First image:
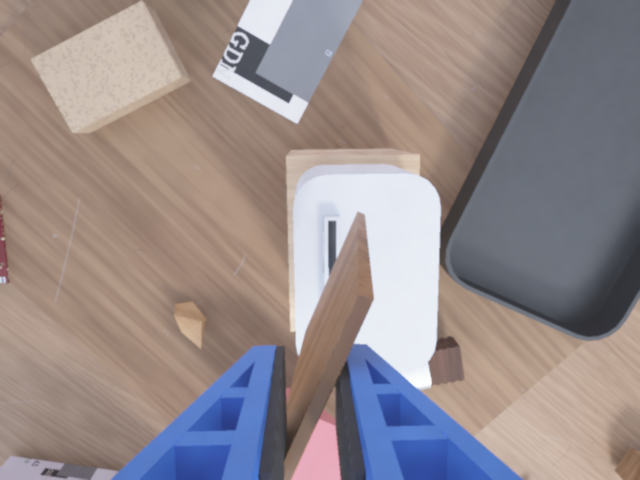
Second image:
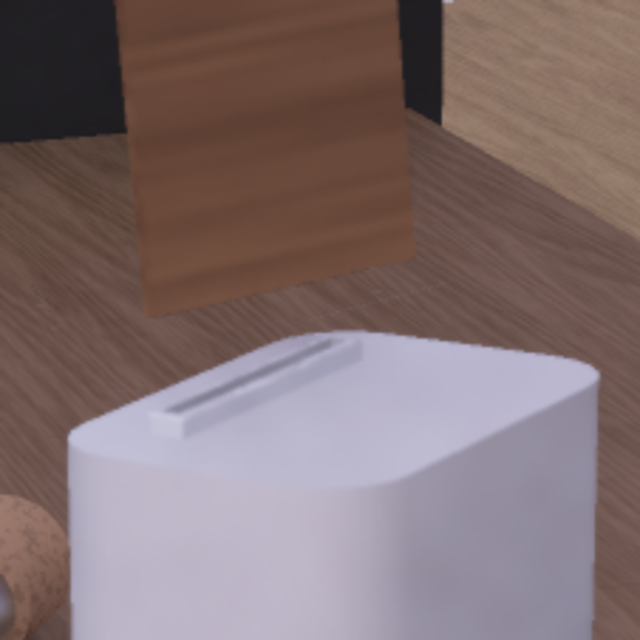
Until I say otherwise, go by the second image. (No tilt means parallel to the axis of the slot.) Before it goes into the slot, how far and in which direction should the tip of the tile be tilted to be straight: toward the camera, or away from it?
2.9° away from the camera
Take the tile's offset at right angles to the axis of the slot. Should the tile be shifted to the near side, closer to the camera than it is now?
Yes
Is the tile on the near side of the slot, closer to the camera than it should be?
No
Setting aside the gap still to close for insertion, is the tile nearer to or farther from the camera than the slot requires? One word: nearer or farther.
farther
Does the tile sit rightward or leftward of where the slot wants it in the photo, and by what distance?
Rightward, 3.3 mm
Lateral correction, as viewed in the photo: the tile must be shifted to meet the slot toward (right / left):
Left
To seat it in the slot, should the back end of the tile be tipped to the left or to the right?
right
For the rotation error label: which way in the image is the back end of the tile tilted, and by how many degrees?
Left, 4.4°
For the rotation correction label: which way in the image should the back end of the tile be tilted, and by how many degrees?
Right, 4.4°
